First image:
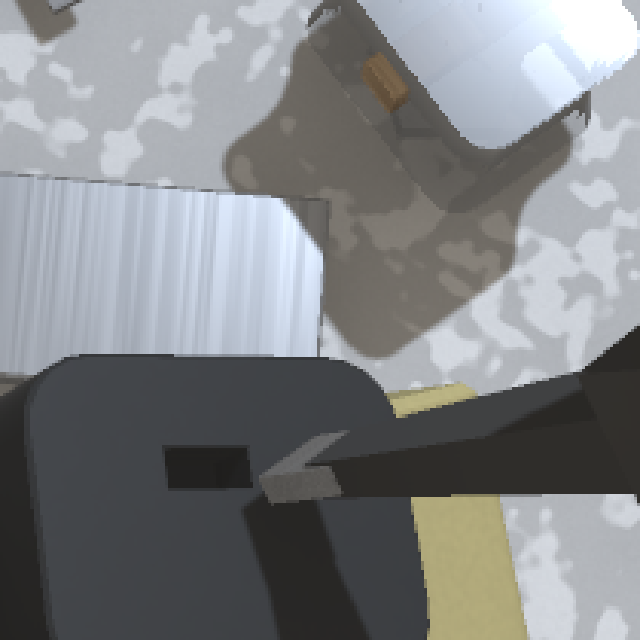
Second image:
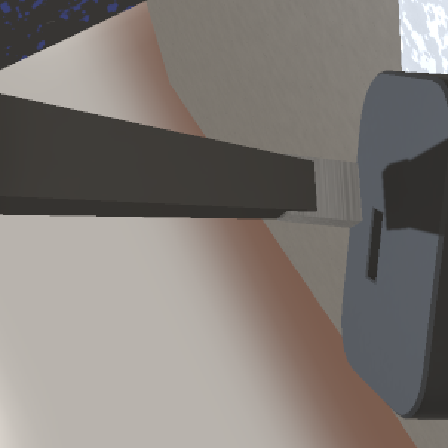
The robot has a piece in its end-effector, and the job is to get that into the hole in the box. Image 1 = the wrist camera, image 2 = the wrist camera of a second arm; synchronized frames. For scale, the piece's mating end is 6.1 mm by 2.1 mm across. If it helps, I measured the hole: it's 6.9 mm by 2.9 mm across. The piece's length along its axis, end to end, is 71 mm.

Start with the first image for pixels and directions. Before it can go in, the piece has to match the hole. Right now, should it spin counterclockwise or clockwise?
clockwise

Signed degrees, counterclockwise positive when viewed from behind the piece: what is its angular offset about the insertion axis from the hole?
+30

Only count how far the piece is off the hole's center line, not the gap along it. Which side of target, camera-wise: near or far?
Far.

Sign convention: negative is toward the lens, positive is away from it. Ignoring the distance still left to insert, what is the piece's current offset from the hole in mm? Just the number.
4.4

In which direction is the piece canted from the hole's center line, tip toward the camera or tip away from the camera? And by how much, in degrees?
toward, 1 degree

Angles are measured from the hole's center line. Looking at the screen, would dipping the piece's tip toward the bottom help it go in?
Yes

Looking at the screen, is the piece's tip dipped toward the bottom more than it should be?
No

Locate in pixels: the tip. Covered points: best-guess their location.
[291, 469]

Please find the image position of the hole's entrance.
[209, 467]

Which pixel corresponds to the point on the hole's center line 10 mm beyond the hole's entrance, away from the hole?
[283, 431]

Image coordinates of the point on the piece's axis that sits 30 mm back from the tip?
[599, 425]

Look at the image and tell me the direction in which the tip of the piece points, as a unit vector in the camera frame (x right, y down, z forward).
[-0.55, 0.14, 0.82]

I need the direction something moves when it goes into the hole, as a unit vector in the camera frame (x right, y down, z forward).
[-0.47, 0.29, 0.84]

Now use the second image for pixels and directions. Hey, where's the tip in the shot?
[355, 195]

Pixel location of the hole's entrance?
[374, 245]

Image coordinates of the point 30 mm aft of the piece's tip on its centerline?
[55, 161]

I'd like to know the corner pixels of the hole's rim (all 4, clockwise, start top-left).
[372, 208], [382, 213], [375, 282], [365, 276]

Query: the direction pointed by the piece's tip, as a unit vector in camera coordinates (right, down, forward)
[0.95, 0.09, 0.30]

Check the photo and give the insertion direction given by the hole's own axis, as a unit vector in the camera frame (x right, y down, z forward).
[0.99, 0.04, 0.14]

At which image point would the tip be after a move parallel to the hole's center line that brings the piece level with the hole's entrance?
[382, 196]

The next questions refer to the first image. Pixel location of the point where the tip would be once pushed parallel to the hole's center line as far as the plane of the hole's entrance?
[271, 479]

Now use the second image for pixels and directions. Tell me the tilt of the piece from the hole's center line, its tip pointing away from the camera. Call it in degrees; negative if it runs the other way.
10
